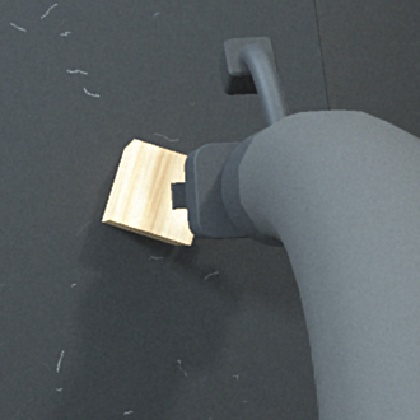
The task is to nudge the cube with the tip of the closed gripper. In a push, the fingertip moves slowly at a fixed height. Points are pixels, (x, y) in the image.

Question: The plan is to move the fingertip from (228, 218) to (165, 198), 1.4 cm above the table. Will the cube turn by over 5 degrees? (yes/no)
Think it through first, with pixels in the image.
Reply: In the image, it goes mostly left.
The center of mass is at (155, 194).
The push's line passes through the center of mass.
Pushing left, through the center of mass, slides it with almost no turn.
Answer: no
